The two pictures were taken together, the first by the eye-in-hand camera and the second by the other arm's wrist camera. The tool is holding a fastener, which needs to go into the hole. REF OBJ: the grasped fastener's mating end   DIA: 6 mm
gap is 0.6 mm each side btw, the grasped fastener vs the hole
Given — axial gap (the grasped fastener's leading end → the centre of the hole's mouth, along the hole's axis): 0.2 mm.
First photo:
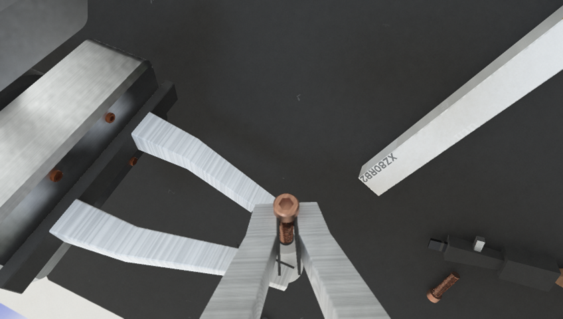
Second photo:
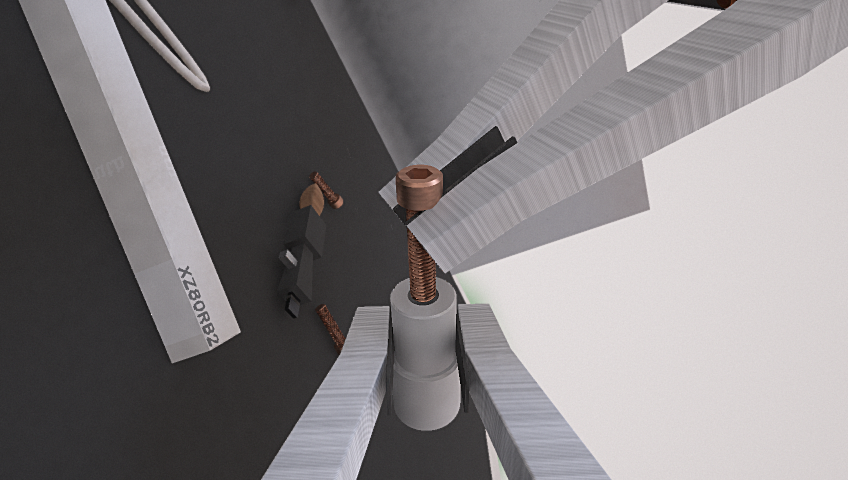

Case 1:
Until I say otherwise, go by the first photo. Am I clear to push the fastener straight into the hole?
Yes. It's lined up and straight, so slide it straight in.
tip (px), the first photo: [286, 237]
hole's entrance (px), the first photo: [286, 237]
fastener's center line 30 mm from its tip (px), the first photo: [286, 204]
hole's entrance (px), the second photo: [423, 294]
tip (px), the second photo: [423, 294]
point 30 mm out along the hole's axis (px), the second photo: [419, 177]
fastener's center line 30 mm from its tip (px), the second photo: [419, 176]
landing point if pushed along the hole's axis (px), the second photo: [423, 294]
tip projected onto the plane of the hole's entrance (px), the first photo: [286, 237]
